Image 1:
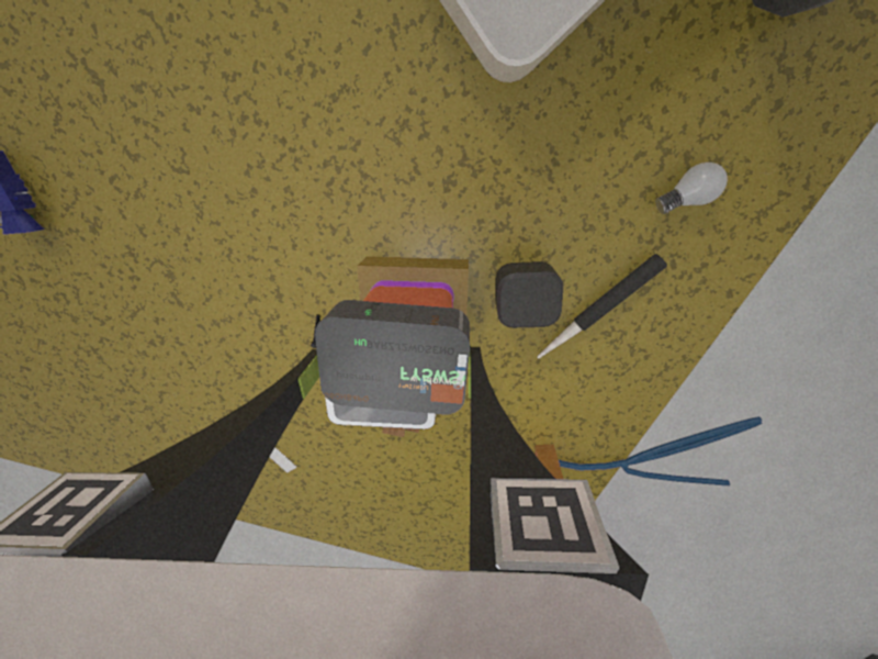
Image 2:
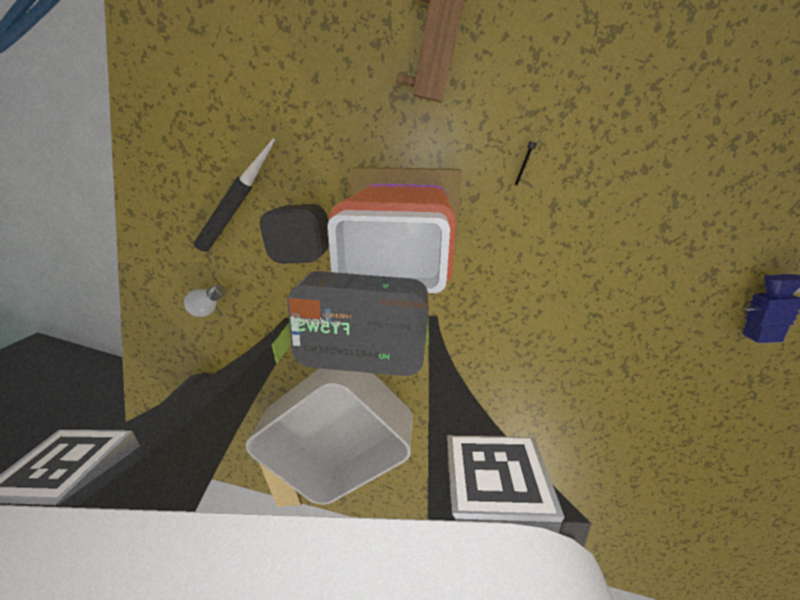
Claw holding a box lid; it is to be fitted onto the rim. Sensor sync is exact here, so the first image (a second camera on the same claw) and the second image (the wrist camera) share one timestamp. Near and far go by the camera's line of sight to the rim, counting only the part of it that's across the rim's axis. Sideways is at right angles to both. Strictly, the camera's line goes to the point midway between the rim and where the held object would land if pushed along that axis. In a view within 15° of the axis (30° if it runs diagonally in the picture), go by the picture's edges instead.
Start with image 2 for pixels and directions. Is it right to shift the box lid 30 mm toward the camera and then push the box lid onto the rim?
Not yet. Turn the box lid 3° counterclockwise, as seen from its tail end. Then make that move, and push it straight on.
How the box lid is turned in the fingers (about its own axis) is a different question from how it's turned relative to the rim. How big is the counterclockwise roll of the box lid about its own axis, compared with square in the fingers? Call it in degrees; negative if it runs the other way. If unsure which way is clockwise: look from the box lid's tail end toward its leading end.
-6
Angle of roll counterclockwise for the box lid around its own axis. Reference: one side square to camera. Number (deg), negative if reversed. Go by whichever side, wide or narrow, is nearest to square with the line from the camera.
19
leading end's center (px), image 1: (400, 346)
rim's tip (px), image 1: (379, 398)
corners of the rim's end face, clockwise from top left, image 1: (320, 365), (434, 370), (434, 429), (329, 423)
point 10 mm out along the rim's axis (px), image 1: (374, 411)
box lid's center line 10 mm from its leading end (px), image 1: (396, 357)
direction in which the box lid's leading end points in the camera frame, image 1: [0.07, -0.45, 0.89]
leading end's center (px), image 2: (364, 314)
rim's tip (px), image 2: (388, 255)
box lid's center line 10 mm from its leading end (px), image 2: (361, 323)
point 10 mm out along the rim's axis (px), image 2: (385, 262)
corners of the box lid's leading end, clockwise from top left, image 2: (301, 269), (430, 279), (422, 354), (306, 344)
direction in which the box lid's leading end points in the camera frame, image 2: [0.06, -0.42, 0.90]
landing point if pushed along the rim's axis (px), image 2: (365, 313)
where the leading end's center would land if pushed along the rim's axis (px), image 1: (400, 345)
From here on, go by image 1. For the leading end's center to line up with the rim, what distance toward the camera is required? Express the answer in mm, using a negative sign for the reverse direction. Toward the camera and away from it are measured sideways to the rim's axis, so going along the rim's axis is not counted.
-30
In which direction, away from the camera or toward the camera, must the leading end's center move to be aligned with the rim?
away
